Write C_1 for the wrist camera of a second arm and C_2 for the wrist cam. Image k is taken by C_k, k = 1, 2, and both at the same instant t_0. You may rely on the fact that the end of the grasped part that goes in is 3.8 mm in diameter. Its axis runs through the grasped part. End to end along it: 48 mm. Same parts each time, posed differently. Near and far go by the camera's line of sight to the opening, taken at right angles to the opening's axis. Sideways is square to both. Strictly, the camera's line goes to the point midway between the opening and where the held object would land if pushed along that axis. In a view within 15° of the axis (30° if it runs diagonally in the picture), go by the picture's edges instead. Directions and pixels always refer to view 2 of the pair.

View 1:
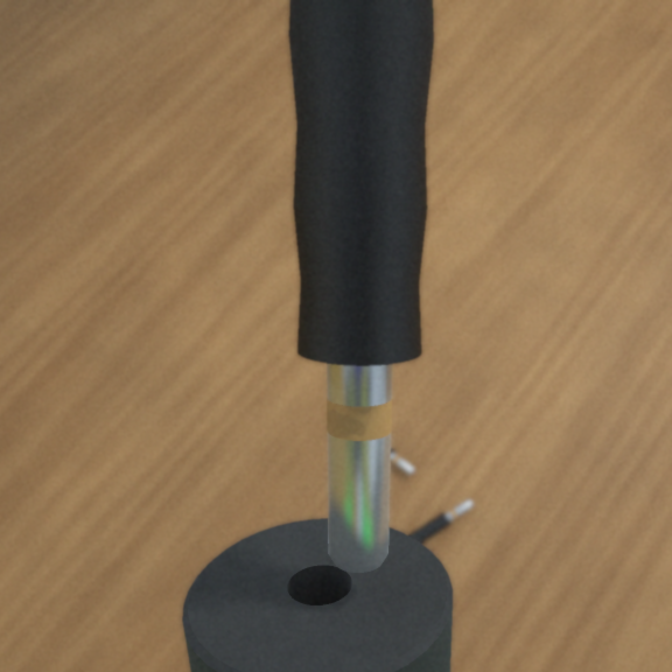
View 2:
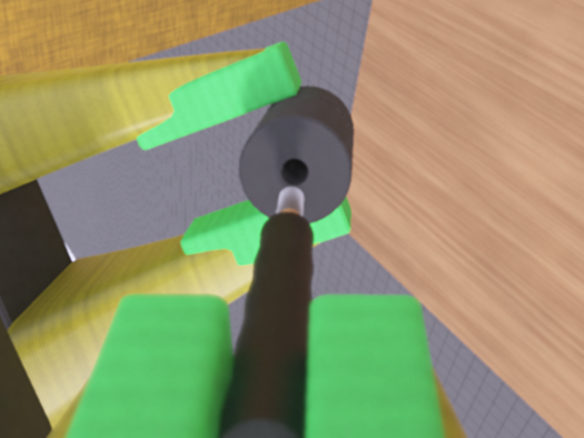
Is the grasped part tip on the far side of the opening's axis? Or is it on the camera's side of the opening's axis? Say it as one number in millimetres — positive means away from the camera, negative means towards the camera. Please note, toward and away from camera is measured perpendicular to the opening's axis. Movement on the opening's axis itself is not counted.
+2.9
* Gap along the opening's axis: 2.8 mm

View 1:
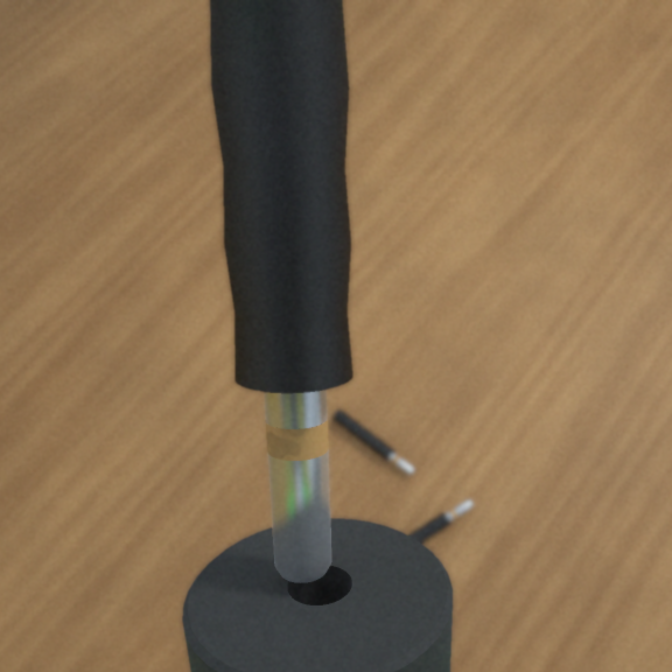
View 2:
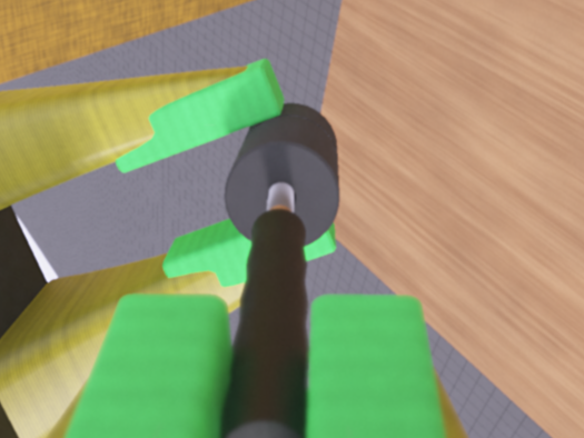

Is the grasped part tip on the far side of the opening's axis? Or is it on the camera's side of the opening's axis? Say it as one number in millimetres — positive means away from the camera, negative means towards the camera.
-1.1

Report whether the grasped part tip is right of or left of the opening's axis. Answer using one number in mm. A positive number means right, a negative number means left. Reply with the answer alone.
-0.2
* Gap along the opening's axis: 0.9 mm

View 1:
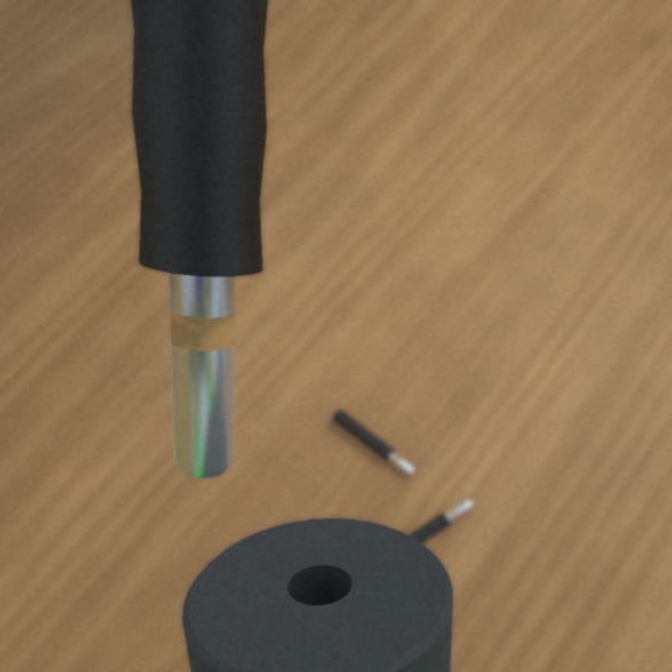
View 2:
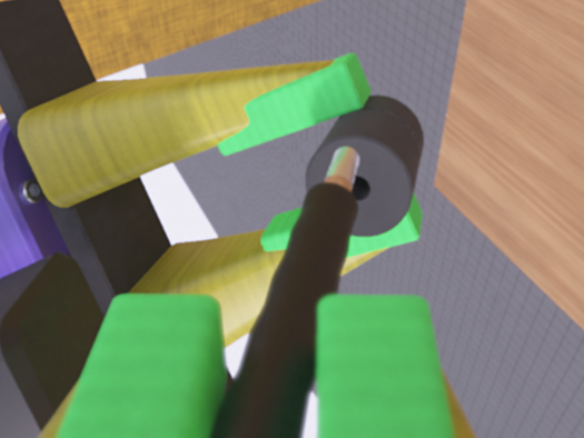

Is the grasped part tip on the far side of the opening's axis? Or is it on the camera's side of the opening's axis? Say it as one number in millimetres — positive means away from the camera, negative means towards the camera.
-7.5

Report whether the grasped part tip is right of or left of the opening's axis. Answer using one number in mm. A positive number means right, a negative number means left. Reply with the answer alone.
-3.4
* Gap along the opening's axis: 7.2 mm

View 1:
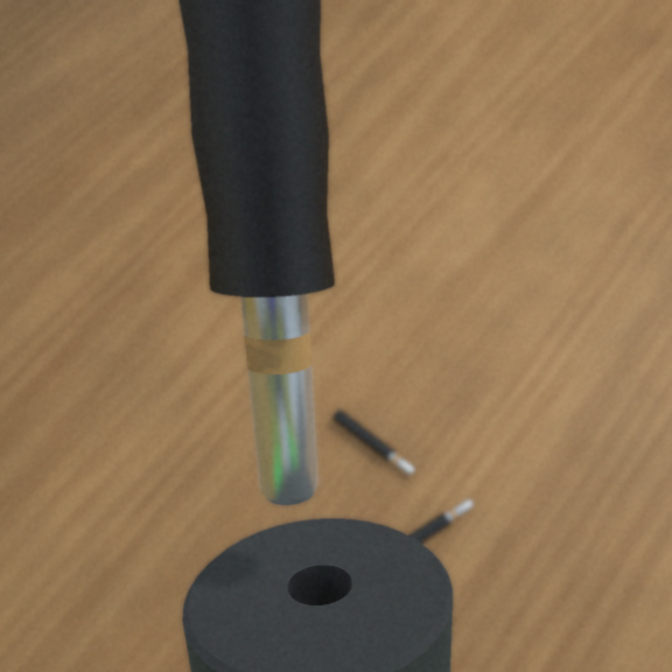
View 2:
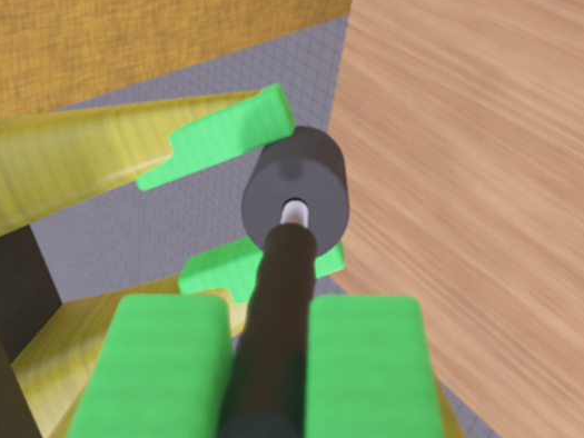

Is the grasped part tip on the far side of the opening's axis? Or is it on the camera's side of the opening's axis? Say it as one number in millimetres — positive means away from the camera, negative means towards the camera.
-2.1

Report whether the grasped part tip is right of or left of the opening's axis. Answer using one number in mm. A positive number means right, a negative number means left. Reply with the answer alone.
+0.2
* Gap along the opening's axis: 6.2 mm
